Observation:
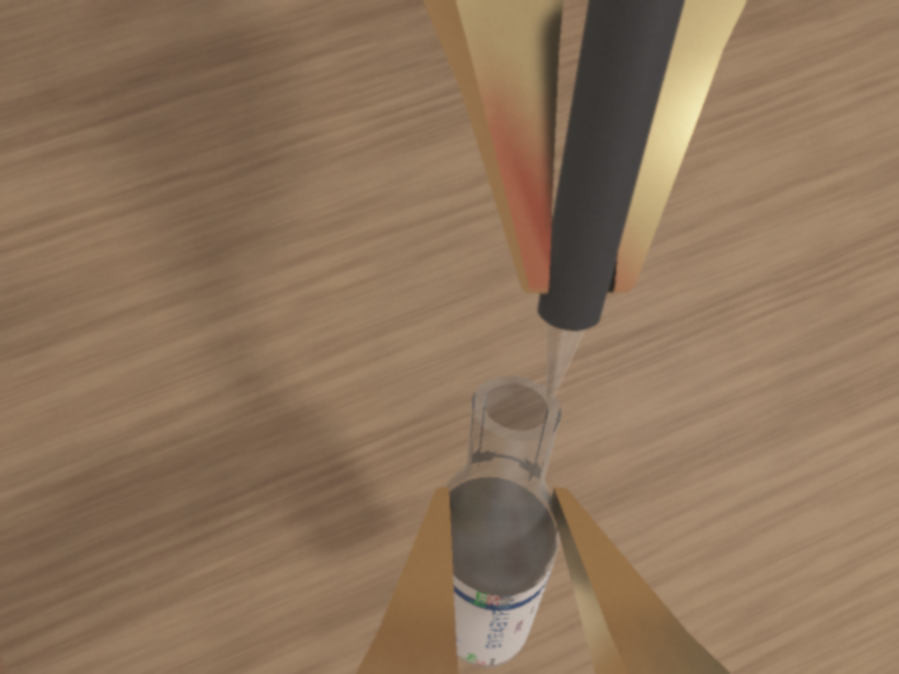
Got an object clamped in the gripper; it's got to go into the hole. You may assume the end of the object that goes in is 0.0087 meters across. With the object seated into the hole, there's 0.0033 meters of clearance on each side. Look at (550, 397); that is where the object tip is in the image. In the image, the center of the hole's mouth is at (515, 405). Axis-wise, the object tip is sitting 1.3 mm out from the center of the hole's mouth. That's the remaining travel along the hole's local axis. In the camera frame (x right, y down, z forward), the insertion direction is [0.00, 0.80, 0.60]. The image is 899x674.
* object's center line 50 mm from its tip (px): (596, 183)
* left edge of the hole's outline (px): (484, 398)
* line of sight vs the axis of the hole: 44.8 deg
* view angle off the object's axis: 49.7 deg
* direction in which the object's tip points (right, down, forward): [-0.01, 0.83, 0.56]
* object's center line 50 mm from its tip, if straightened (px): (599, 187)
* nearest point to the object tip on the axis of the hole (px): (516, 402)
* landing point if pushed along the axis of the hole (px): (549, 400)
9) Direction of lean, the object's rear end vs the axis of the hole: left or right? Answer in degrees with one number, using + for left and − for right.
0.6
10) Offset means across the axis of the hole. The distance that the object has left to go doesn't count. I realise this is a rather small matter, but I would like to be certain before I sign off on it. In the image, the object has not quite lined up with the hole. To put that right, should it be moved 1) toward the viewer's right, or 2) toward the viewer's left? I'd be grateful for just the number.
2
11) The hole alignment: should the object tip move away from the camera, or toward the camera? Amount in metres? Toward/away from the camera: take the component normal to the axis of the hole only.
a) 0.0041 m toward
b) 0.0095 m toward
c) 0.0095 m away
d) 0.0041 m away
a
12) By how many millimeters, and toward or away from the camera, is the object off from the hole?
4.1 mm away from the camera.
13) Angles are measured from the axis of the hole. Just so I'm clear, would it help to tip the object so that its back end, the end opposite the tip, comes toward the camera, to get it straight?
Yes
